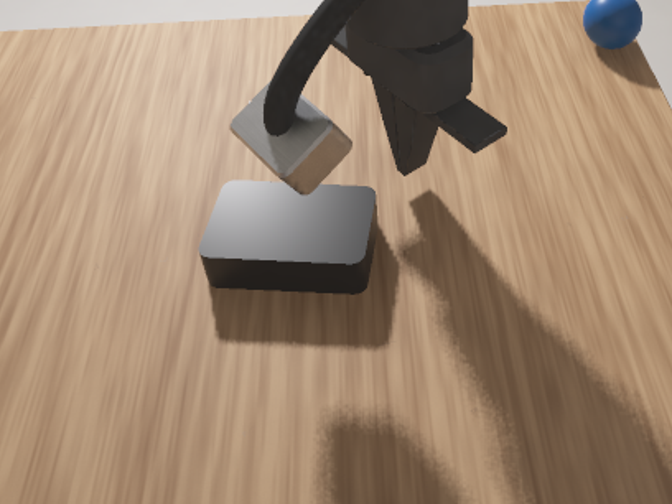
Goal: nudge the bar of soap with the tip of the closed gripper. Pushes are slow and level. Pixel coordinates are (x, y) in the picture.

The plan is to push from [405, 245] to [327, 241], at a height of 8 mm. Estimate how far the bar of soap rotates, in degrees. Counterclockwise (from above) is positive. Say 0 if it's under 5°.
0
